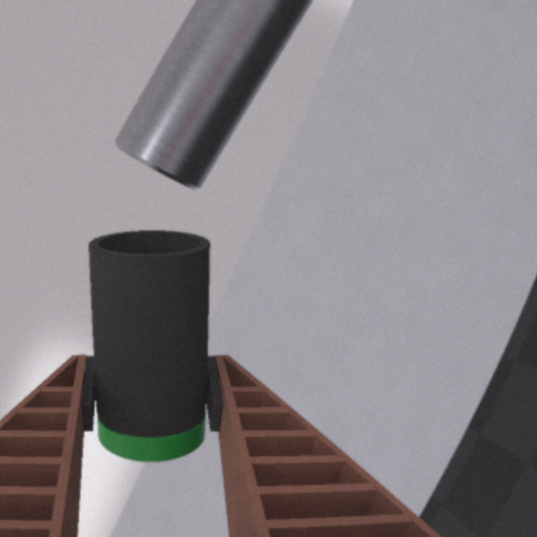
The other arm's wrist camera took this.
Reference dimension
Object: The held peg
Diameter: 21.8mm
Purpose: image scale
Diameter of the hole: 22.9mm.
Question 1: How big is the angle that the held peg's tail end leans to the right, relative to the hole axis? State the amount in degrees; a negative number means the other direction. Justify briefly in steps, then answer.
Tip at (155, 167)
30 mm back along its center line: (223, 52)
If it were straight, that would be at (153, 34)
The difference has a component of 69.4 px to the right
At about 4.64 px/mm, that's 69.4 / 4.64 = 15.0 mm
Its tail end leans asin(15.0 / 30) = 30° that way, so its tip points to the left
=> 30

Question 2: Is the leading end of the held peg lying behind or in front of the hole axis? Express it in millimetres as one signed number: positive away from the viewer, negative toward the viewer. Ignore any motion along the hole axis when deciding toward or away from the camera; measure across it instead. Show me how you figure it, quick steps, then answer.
Tip at (155, 167), hole at (149, 242)
Gap along the axis ≈ 16.6 mm
Pushed straight in, it lands at (156, 239)
Its miss has a component of 2.1 px away from the viewer
Scale that way ≈ 0.94 px/mm
Offset = 2.1 / 0.94 = 2.2 mm
=> 2.2

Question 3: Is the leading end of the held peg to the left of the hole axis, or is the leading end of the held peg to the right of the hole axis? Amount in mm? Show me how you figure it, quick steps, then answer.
Tip at (155, 167), hole at (149, 242)
Gap along the axis ≈ 16.6 mm
Pushed straight in, it lands at (156, 239)
Its miss has a component of 7.5 px to the right
Scale that way ≈ 4.43 px/mm
Offset = 7.5 / 4.43 = 1.7 mm
=> Right, 1.7 mm

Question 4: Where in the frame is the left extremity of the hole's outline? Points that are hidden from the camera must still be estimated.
(98, 242)

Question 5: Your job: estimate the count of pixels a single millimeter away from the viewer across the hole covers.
1.0
